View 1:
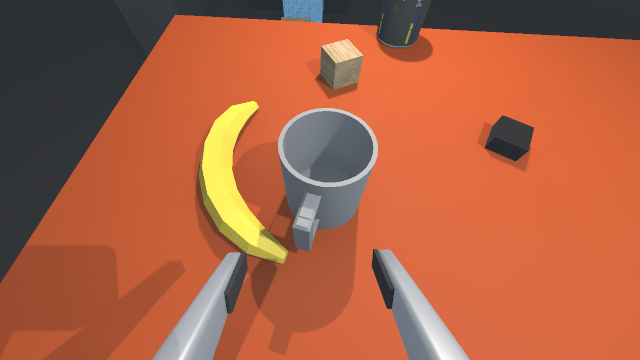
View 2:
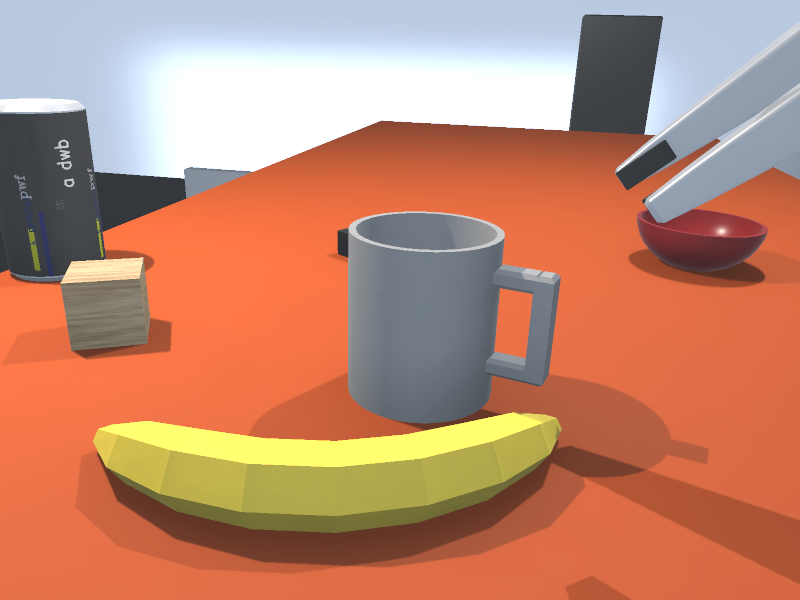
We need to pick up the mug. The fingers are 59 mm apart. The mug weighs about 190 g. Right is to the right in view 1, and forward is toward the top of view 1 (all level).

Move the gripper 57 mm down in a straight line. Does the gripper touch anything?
No.
